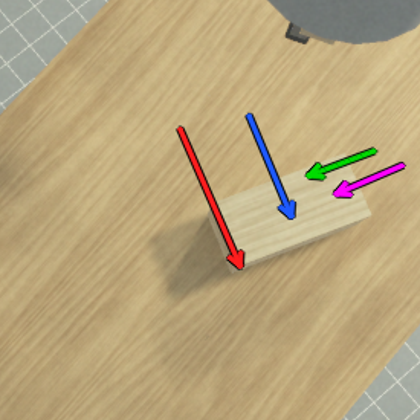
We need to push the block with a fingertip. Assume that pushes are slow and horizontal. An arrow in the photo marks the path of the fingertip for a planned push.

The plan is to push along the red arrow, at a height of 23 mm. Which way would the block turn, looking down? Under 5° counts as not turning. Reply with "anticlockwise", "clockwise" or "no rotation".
anticlockwise
